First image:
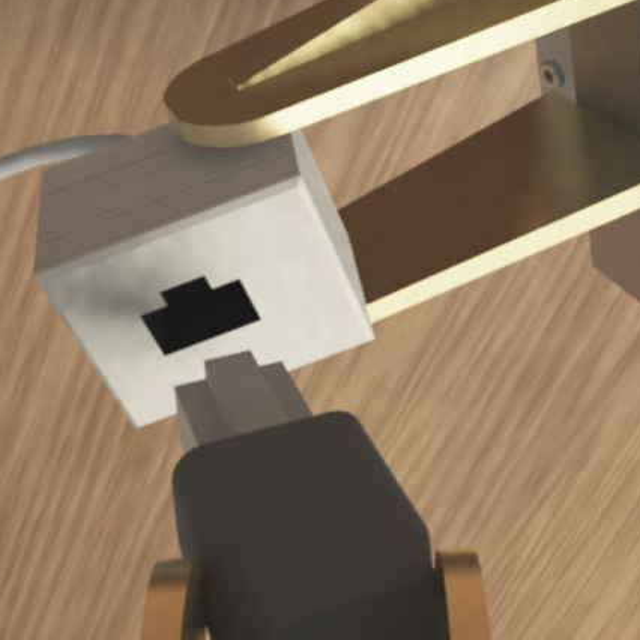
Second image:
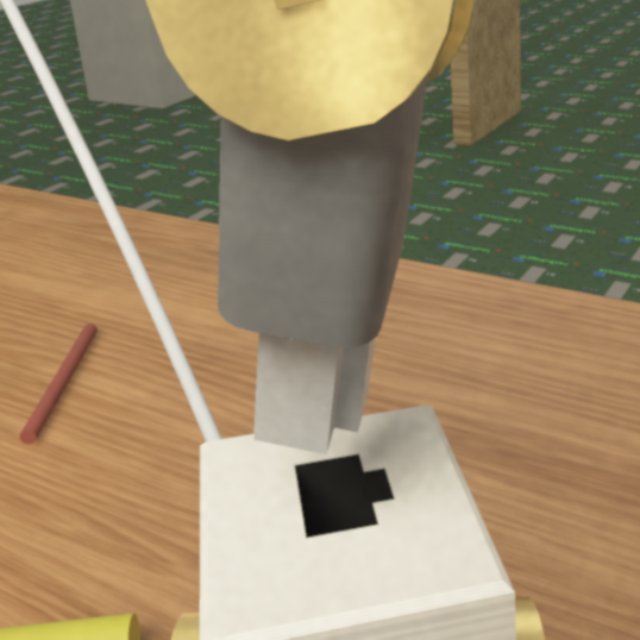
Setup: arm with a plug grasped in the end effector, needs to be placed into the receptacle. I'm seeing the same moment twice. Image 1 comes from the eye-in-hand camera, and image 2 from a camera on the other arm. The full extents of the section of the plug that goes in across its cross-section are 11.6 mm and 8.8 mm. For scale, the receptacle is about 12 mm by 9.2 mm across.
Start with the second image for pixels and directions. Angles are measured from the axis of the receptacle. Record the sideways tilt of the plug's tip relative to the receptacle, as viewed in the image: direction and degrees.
Left, 8.8°
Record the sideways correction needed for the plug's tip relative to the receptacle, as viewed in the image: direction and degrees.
Right, 8.8°
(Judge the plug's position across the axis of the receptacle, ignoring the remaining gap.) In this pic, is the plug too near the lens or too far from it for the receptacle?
Too near
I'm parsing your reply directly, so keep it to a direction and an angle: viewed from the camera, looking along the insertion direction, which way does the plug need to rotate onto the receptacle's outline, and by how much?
counterclockwise 19.5°
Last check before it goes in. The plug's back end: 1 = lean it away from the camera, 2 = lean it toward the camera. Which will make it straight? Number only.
1
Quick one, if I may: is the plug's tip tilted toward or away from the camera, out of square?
Away
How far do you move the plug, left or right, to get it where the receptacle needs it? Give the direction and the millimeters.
2 mm right
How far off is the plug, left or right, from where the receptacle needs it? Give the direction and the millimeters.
2 mm left
